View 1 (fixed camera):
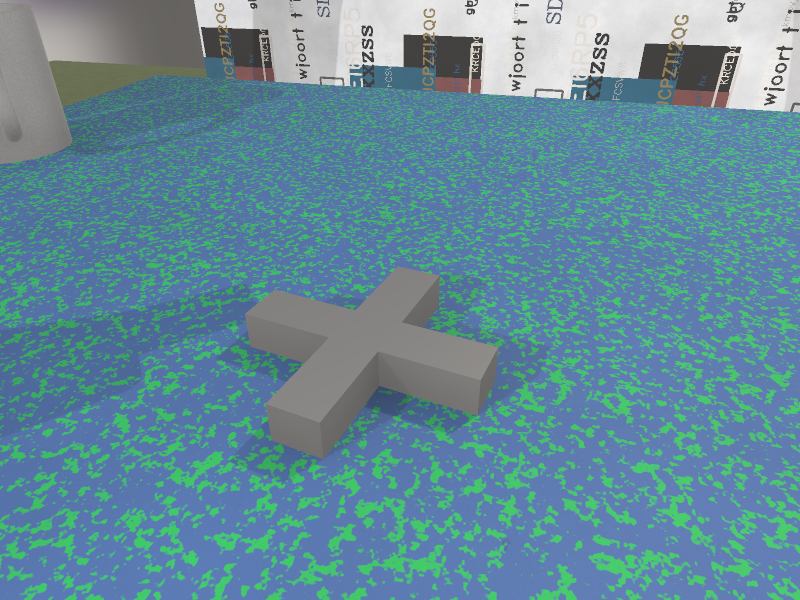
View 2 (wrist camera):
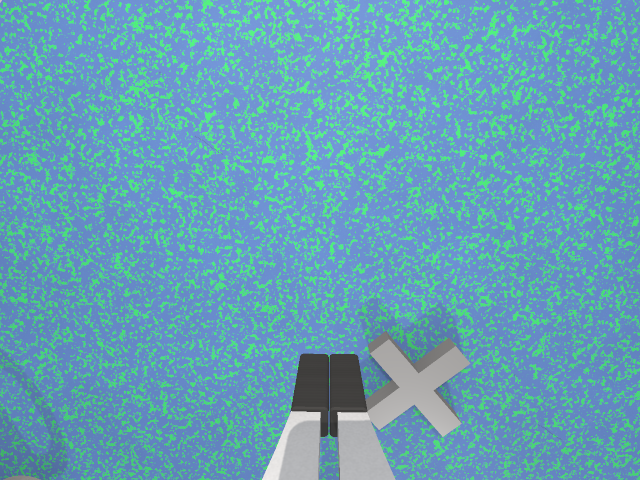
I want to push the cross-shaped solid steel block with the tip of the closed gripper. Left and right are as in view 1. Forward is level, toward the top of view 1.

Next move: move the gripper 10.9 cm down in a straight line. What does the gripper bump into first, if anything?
Nothing
